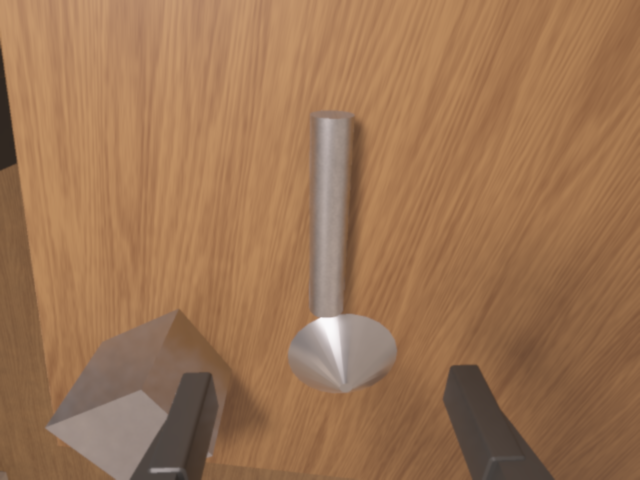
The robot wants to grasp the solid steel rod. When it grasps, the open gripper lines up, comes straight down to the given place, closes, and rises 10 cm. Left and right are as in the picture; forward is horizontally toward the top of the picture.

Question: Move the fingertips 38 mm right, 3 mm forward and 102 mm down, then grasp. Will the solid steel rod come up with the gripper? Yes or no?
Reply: No

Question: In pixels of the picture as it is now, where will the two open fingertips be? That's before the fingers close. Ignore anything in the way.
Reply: (329, 220) and (454, 218)
